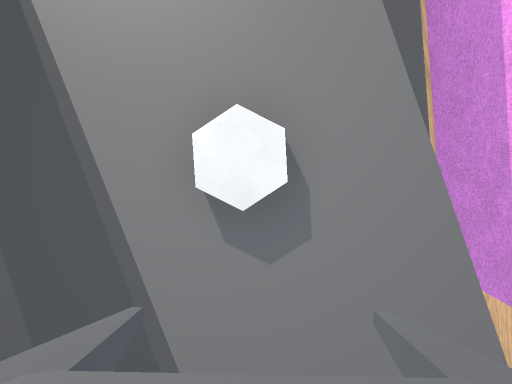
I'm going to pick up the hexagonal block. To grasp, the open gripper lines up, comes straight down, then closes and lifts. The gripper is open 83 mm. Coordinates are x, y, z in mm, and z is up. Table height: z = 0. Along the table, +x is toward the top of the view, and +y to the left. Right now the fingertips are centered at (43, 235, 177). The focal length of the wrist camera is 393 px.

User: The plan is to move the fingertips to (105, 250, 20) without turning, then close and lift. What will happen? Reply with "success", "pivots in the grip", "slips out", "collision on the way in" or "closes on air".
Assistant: success

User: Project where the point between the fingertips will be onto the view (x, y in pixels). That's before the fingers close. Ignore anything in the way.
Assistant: (239, 155)

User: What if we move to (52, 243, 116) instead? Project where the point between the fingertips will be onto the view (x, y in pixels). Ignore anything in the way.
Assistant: (244, 253)

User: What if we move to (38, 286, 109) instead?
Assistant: (164, 275)
